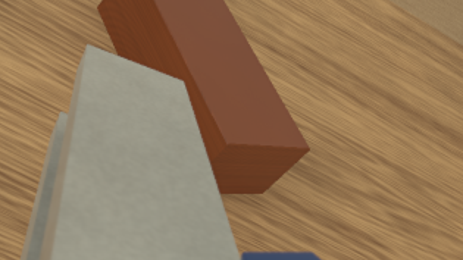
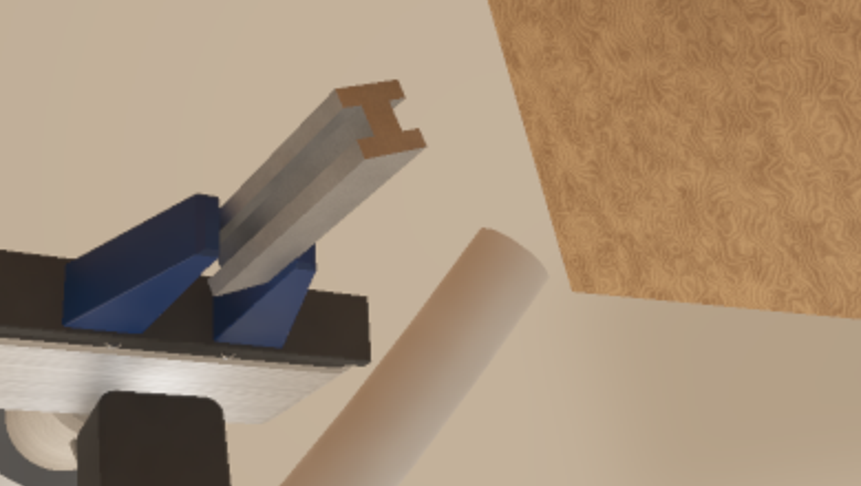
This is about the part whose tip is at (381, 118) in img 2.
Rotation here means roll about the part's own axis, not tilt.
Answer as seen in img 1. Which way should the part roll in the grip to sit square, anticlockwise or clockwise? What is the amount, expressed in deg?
Anticlockwise, 21.6°
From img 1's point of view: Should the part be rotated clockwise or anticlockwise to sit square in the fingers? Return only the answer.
Anticlockwise
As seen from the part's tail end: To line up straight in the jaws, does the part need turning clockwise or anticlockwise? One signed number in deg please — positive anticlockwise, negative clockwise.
+21.6
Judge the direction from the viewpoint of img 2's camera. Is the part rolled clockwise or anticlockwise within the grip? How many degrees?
Anticlockwise, 21.6°
